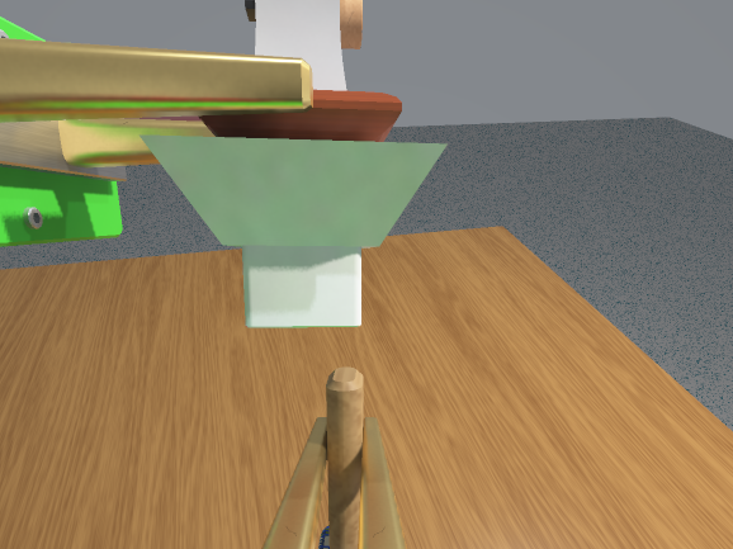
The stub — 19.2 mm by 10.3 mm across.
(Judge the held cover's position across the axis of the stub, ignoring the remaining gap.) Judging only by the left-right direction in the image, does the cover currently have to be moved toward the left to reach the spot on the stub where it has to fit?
No

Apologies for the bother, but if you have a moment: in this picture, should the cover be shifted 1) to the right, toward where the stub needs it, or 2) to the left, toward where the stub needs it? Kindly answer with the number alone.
1

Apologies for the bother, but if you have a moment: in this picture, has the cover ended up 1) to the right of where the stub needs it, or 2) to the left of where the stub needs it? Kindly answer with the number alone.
2

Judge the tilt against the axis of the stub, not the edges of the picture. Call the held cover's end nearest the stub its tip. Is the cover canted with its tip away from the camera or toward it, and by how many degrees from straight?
Tip toward the camera, 3°

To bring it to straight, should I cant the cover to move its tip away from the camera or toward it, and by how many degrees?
Tip away from the camera, 3°

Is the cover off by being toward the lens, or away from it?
Toward the lens, 33.9 mm.
